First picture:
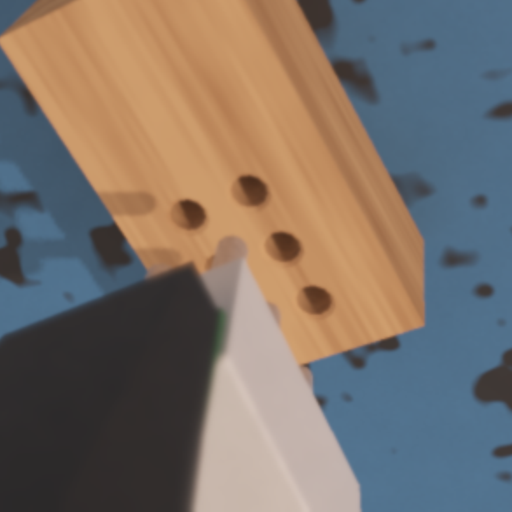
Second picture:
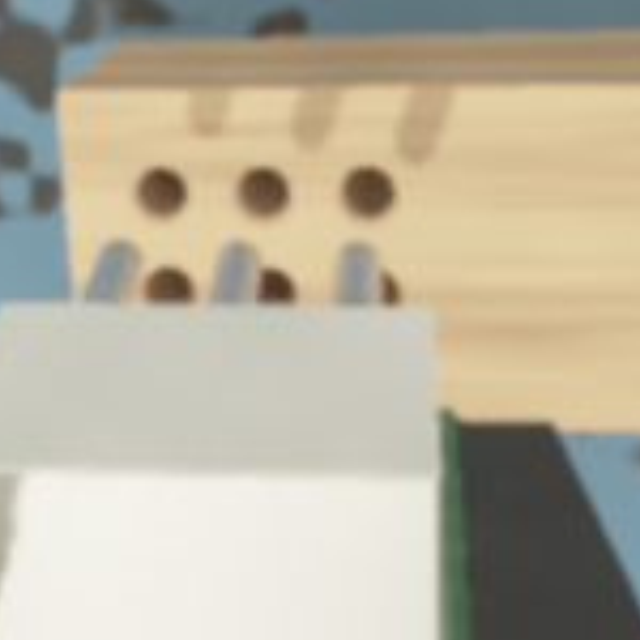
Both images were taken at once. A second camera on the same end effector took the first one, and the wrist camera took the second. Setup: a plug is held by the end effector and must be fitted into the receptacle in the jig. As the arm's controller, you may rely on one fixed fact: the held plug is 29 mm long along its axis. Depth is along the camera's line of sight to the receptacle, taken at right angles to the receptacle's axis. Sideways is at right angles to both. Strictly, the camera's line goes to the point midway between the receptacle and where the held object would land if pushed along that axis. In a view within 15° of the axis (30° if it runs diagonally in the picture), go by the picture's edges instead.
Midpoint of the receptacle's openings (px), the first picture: [251, 260]
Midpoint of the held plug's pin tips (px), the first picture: [230, 328]
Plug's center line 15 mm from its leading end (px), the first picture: [214, 417]
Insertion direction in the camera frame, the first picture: [0.16, -0.43, 0.89]
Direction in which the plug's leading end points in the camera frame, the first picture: [0.08, -0.30, 0.95]
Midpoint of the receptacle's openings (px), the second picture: [266, 244]
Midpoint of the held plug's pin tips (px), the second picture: [241, 312]
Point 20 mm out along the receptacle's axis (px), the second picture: [211, 357]
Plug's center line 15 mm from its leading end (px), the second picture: [217, 448]
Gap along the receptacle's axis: 13 mm
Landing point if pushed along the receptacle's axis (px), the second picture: [273, 244]
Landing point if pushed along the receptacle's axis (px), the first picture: [249, 256]
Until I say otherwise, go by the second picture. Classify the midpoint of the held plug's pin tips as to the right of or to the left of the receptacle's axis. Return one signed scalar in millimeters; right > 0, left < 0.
0
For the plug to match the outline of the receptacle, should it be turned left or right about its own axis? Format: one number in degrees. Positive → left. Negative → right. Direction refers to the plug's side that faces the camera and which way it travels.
2.4
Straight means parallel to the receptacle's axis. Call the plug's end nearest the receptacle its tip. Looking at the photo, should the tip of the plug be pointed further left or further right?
It should be pointed further right.
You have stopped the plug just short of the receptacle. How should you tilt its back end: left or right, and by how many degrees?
Left, 8.1°
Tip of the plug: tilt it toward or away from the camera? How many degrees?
Away, 4.6°
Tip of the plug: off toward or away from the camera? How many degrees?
Toward, 4.6°
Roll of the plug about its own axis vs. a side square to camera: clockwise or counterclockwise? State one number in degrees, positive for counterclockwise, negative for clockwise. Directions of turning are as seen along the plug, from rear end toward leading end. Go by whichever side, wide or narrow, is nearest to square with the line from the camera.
11.1
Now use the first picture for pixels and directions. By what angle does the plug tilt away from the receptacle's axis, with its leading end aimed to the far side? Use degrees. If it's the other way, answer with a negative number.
8.9
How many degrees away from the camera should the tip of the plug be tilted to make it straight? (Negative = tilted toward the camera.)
-8.9°
